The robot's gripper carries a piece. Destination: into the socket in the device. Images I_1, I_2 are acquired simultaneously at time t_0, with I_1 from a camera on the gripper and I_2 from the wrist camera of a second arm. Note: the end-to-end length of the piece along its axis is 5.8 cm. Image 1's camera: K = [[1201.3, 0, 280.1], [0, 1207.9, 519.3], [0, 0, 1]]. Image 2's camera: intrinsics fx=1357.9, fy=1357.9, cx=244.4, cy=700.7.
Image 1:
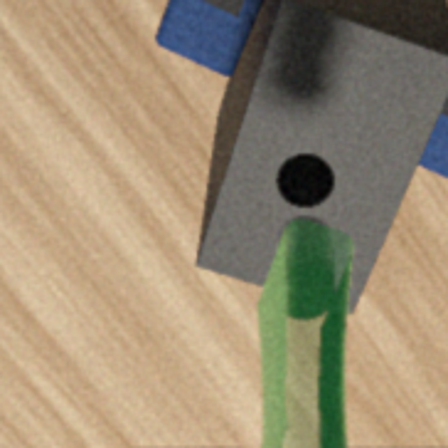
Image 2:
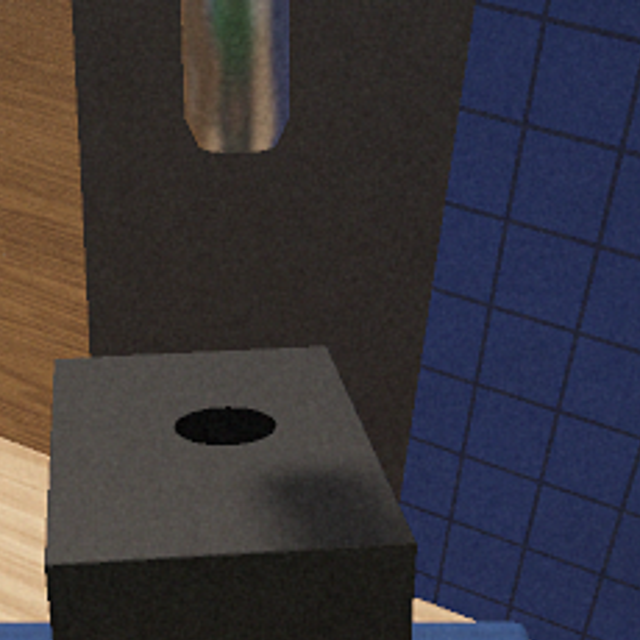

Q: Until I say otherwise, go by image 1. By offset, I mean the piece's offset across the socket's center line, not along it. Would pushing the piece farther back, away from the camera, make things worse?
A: No
